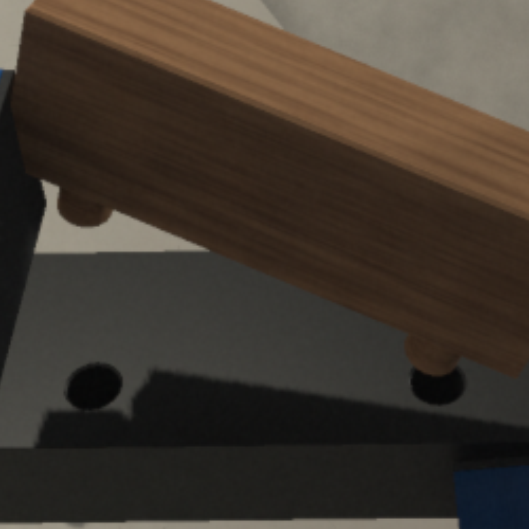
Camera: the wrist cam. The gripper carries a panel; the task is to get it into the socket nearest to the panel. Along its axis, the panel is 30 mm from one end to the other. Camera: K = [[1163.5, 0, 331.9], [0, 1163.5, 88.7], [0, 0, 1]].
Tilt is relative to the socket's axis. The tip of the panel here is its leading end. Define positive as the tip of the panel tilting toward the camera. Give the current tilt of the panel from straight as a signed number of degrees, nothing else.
-4
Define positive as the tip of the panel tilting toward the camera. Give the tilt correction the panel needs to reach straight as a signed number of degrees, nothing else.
4
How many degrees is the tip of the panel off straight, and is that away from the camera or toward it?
4°, away from the camera
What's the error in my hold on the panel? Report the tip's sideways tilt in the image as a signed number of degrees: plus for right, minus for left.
-17°
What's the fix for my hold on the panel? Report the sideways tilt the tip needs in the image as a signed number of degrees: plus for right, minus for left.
17°
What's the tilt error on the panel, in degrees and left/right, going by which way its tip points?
17° left
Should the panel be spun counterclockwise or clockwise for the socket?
Counterclockwise
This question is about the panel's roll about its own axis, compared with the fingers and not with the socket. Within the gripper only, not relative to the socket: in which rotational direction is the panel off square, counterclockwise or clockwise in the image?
Clockwise
